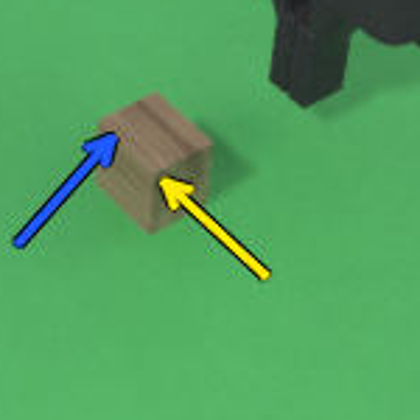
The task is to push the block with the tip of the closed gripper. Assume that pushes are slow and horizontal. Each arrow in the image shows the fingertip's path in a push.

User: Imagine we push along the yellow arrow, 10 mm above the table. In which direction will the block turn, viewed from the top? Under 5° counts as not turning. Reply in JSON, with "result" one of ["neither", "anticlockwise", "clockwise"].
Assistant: {"result": "neither"}
